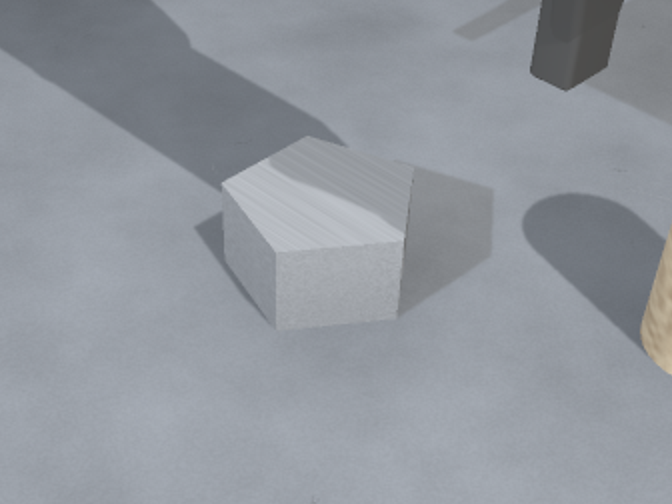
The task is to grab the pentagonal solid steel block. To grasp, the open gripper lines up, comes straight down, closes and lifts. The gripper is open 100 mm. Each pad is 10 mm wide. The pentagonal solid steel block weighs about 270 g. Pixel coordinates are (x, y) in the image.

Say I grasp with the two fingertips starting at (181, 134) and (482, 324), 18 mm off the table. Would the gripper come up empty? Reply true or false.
false
